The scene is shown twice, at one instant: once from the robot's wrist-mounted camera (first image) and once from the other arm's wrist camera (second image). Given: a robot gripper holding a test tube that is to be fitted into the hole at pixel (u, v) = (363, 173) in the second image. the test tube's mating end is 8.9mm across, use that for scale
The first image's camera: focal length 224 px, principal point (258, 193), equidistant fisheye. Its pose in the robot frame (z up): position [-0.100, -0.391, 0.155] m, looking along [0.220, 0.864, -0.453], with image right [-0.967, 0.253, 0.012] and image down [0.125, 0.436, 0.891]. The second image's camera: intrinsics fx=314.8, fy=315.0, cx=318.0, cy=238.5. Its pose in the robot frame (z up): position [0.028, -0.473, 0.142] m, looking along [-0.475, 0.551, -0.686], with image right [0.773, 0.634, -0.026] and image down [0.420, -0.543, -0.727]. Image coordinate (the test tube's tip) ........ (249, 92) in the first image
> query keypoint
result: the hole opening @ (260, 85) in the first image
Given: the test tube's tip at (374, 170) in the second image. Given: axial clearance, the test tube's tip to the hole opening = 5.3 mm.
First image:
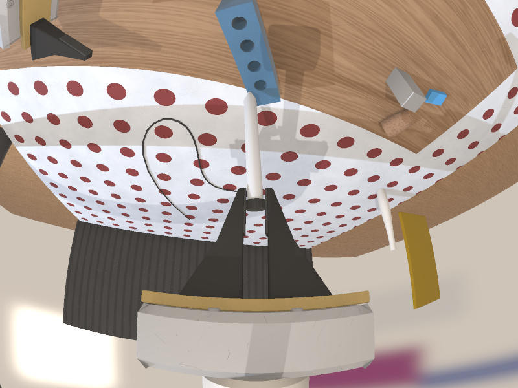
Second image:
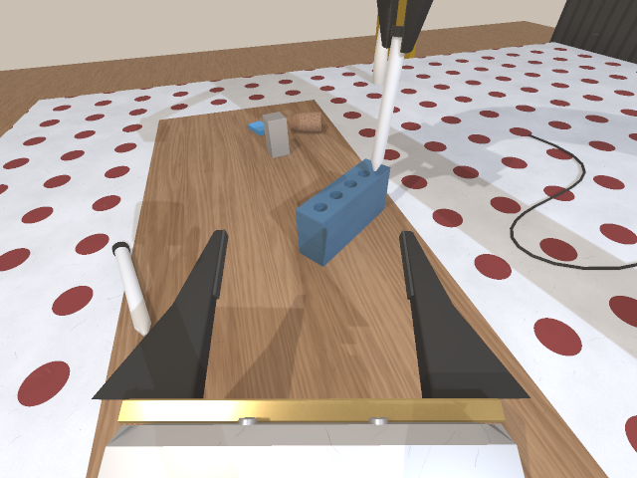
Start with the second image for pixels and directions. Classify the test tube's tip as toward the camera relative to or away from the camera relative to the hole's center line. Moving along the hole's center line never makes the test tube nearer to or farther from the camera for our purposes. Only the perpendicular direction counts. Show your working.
The second image: tip at (374, 170), hole at (363, 173)
The first image: tip at (249, 92), hole at (260, 85)
Let g be the gap along the axis, d the offset away from the second image's camera, and s the offset to the right in the second image
s ≈ 7.8 mm
In the second image it looks 2.6 mm out along the axis: 0.85 g + 0.52 d - 0.01 s = 2.6
In the first image it looks -8.1 mm across the axis (right is positive): 0.68 d - 0.73 s = -8.1
Solving: g = 5.3 mm, d = -3.5 mm
Answer: toward
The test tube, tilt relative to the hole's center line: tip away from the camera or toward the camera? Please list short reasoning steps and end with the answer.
If it were straight, the test tube would be seen about 59° from end-on
It's seen about 68° from end-on
Its back end leans 68 - 59 = 9° away from the camera, so its tip points toward the camera
Answer: toward
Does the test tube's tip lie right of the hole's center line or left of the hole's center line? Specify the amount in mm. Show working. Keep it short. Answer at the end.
Tip at (374, 170), hole at (363, 173)
Gap along the axis ≈ 5.3 mm
Pushed straight in, it lands at (374, 176)
Its miss has a component of 10.6 px right
Scale that way ≈ 1.36 px/mm
Offset = 10.6 / 1.36 = 7.8 mm
Answer: 7.8 mm right
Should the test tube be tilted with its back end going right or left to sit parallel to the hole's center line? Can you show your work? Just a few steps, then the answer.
Tip at (374, 170)
50 mm back along its center line: (388, 96)
If it were straight, that would be at (382, 99)
The difference has a component of 6.1 px right
At about 1.63 px/mm, that's 6.1 / 1.63 = 3.7 mm
Its back end leans asin(3.7 / 50) = 4° that way, so its tip points left
Answer: left
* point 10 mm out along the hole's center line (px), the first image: (260, 93)
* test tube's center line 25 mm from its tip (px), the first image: (251, 119)
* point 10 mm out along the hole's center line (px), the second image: (364, 161)
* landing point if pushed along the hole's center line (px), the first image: (249, 88)
